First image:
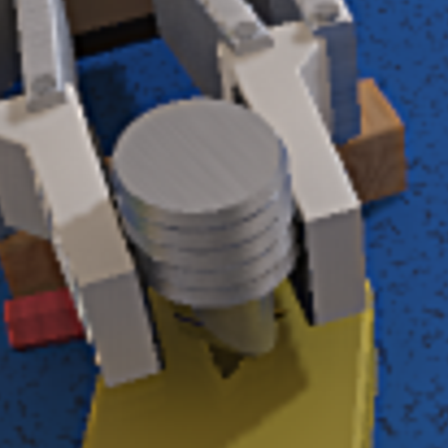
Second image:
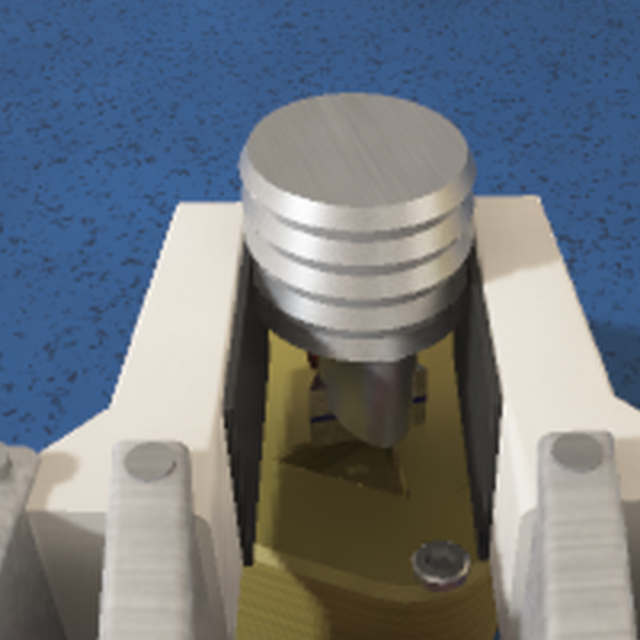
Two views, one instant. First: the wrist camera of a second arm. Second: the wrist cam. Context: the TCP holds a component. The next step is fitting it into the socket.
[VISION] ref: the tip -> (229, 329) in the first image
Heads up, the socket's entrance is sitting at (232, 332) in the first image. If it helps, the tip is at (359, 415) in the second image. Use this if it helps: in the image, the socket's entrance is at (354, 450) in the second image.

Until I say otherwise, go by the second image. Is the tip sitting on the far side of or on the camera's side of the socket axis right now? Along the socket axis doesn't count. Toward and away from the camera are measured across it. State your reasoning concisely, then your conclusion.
The second image: tip at (359, 415), socket at (354, 450)
The first image: tip at (229, 329), socket at (232, 332)
Let g be the gap along the axis, d the offset away from the second image's camera, and s the offset to the right in the second image
s ≈ 0.8 mm
In the second image it looks 4.5 mm out along the axis: 0.72 g + 0.7 d = 4.5
In the first image it looks 0.6 mm out along the axis: 0.68 g - 0.72 d - 0.12 s = 0.6
Solving: g = 3.7 mm, d = 2.6 mm
Final answer: far side

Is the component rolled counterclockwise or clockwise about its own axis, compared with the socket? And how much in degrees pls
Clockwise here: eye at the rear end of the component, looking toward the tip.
38° counterclockwise
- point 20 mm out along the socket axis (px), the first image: (218, 249)
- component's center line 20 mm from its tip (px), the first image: (214, 246)
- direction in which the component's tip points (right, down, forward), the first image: [0.09, 0.58, 0.81]
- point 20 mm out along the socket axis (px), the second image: (351, 330)
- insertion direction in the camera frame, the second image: [0.02, 0.86, 0.51]
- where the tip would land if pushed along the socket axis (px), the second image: (360, 436)
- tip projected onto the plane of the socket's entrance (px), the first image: (232, 344)
